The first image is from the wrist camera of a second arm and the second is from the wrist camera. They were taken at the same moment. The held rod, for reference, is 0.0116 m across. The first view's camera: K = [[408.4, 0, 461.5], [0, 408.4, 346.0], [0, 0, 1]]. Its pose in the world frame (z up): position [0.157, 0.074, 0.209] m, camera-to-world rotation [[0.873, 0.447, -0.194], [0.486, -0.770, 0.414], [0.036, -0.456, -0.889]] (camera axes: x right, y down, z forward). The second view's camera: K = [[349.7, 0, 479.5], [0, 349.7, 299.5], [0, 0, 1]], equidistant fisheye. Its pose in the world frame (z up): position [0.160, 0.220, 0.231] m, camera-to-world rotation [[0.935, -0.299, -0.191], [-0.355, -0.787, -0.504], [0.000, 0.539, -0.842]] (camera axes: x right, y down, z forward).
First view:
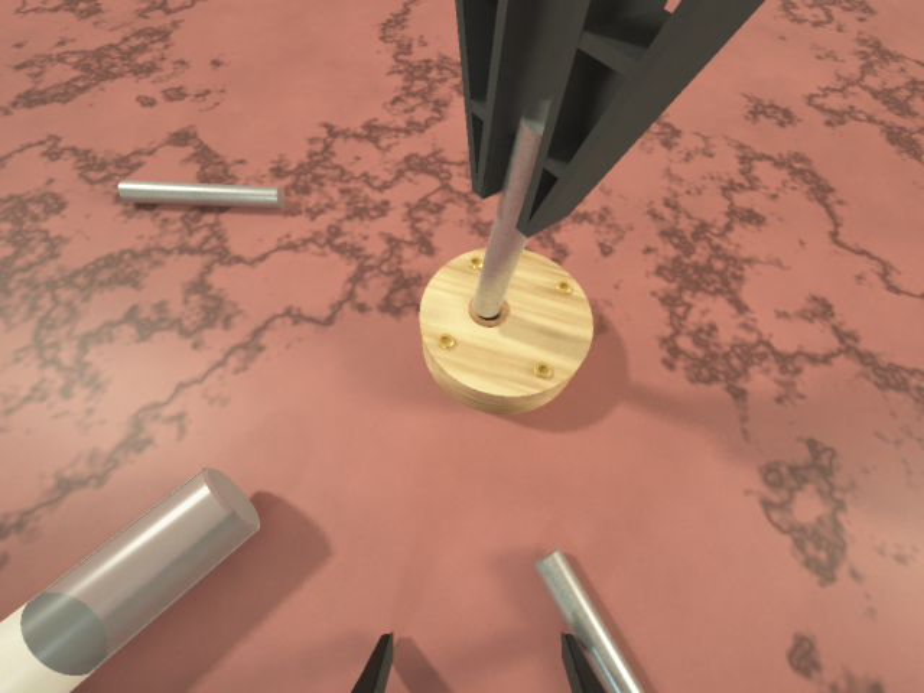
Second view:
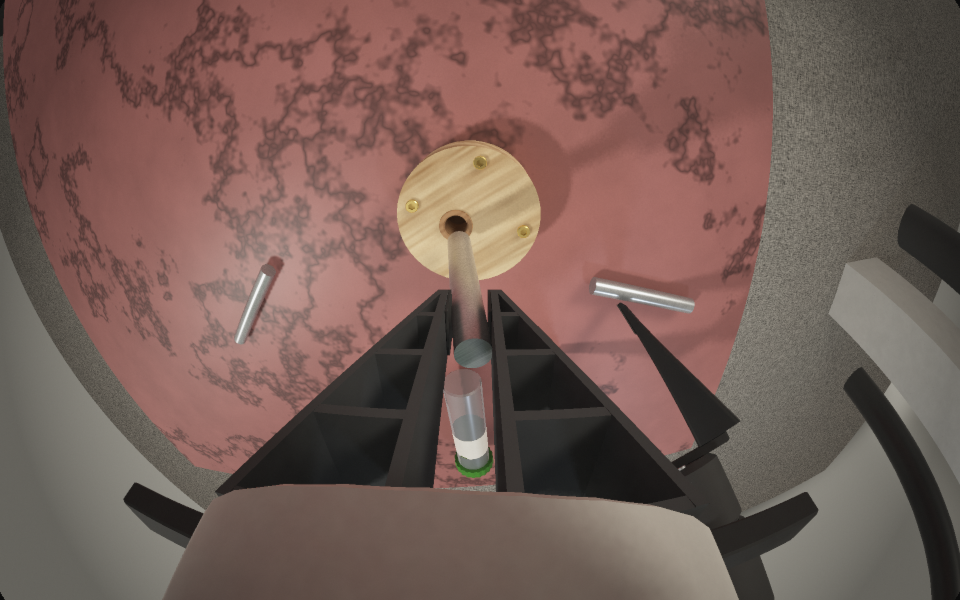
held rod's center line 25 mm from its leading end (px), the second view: (461, 264)
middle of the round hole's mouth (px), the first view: (489, 308)
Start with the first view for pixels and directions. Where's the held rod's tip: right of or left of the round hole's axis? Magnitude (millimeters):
1.3 mm left
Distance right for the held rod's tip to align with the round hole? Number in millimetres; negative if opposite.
1.3
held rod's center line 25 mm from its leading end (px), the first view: (497, 270)
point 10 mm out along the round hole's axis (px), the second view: (454, 233)
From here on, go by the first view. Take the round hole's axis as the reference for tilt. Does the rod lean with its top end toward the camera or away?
toward
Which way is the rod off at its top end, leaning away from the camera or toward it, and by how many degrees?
Toward the camera, 4°
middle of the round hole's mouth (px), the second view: (455, 226)
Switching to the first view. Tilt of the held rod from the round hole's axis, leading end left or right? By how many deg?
5 degrees left
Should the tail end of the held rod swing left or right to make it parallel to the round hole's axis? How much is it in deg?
5 degrees left
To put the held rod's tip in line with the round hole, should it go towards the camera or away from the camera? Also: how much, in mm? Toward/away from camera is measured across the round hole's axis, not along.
4.8 mm away
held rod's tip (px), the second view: (459, 242)
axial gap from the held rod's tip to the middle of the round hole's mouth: 9.6 mm
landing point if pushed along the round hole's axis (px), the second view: (460, 234)
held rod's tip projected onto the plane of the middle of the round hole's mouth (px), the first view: (484, 317)
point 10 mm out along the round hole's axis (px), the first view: (491, 295)
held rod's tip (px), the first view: (486, 304)
